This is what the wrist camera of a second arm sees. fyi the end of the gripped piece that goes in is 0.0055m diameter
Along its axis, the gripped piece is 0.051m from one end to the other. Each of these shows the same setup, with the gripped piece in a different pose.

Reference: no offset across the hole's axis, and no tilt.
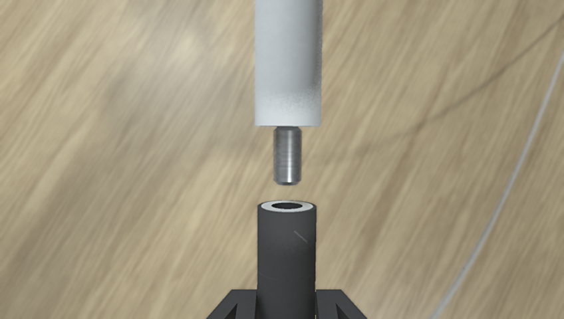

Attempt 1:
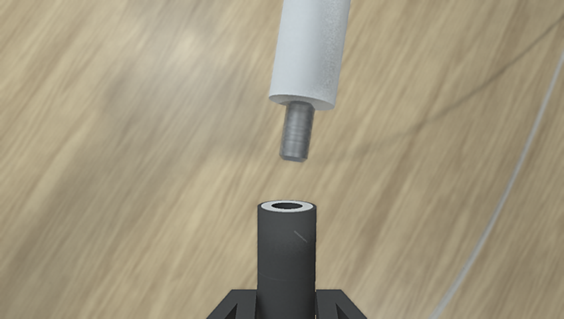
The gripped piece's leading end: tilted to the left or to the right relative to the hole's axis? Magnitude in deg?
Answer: 8° left
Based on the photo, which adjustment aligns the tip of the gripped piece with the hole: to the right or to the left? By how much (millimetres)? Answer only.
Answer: 0.9 mm left
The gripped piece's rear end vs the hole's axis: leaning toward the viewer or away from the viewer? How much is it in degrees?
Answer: 6° away
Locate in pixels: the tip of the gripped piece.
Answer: (292,161)
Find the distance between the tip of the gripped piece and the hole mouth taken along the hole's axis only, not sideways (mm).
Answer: 8.7

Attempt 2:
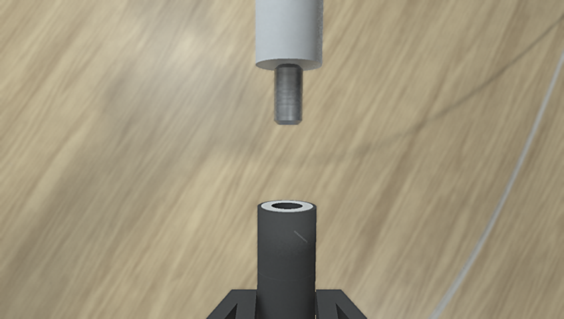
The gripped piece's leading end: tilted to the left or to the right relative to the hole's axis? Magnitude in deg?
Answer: 0°
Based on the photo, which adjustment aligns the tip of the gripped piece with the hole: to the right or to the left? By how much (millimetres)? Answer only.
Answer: 0.0 mm
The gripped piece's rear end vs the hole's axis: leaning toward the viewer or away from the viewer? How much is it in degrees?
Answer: 0°
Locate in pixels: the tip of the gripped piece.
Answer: (288,125)
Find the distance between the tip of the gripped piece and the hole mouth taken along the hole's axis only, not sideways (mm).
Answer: 15.4

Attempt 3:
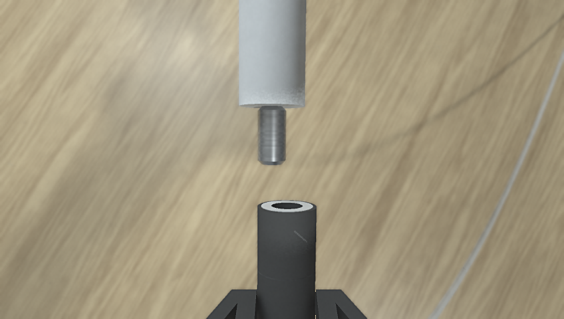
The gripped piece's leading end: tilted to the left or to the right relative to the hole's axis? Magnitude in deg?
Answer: 0°
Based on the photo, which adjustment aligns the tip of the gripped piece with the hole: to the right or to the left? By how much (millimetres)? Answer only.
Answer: 3.0 mm right
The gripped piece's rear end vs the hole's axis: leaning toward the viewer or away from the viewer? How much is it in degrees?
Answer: 0°
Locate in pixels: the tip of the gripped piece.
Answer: (271,164)
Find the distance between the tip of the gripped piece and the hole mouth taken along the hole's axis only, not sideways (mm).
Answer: 7.9

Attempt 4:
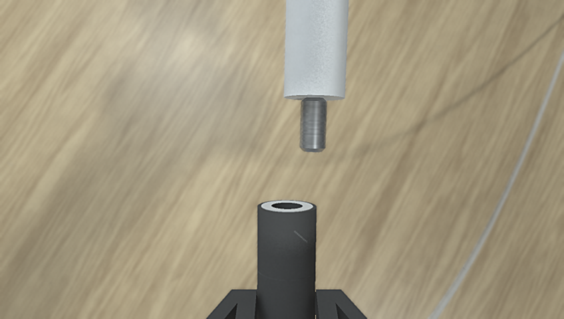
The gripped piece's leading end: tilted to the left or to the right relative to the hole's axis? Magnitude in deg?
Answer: 1° left
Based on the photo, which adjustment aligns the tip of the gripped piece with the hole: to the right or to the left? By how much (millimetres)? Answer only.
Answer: 4.9 mm left
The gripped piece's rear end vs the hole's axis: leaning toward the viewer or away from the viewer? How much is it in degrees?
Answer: 0°
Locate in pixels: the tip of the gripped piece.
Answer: (312,151)
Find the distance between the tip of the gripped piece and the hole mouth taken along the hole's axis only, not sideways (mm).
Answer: 10.1

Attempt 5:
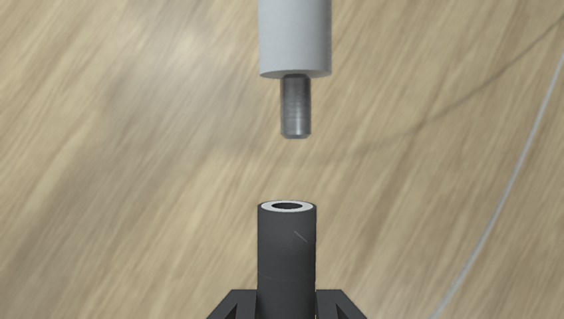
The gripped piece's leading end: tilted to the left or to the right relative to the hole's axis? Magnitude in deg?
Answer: 1° right
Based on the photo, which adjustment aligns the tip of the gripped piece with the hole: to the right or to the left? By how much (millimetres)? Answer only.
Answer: 1.5 mm left
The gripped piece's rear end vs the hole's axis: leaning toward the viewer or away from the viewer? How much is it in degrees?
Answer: 2° toward
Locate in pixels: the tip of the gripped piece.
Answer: (296,138)
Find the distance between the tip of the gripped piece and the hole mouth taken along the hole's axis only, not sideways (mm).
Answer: 13.0

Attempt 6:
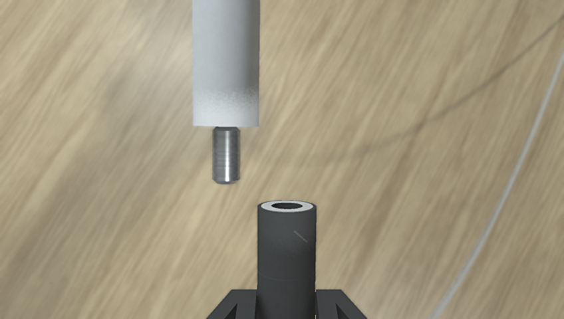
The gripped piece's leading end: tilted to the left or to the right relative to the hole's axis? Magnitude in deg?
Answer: 1° left
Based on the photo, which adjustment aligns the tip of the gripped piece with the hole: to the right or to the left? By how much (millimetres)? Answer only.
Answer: 11.7 mm right
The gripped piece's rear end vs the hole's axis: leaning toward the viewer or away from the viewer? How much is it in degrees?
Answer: 1° toward
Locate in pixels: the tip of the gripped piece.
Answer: (226,183)
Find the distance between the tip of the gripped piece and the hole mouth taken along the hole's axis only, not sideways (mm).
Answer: 4.1

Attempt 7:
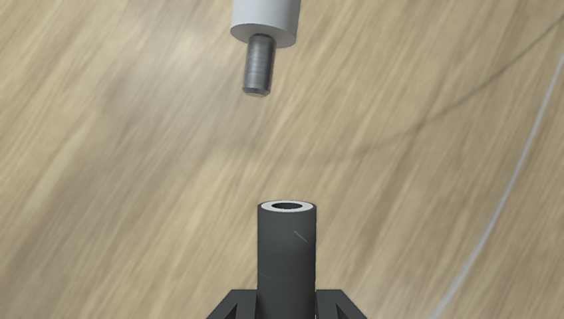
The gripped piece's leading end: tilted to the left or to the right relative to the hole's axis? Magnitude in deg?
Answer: 7° left
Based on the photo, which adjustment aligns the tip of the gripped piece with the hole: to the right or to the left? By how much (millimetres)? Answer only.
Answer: 6.1 mm right
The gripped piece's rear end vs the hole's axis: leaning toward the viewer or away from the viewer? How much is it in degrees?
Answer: 4° away
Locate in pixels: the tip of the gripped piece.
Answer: (255,95)
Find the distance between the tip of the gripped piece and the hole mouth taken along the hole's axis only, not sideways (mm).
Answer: 20.9
